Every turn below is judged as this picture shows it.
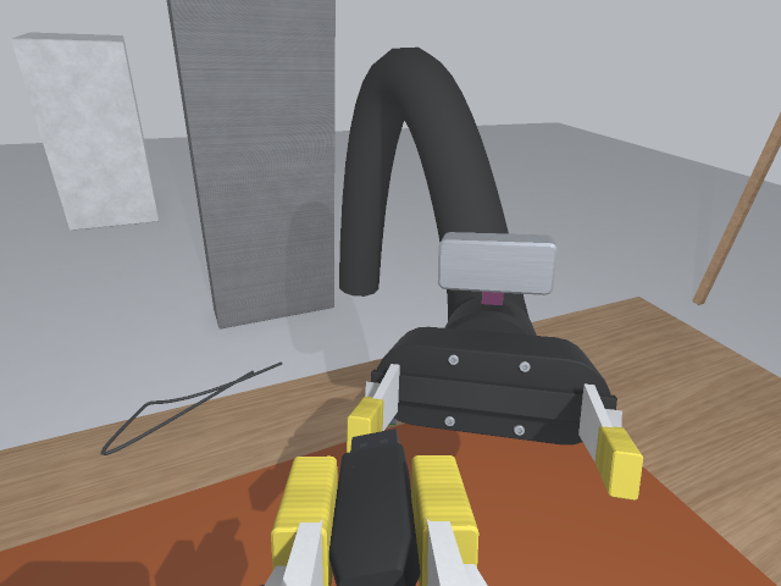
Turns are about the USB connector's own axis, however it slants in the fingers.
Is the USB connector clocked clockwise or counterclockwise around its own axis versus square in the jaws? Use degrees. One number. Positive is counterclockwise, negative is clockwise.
+11.8
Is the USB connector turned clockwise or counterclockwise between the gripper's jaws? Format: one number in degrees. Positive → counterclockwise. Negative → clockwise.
+11.8
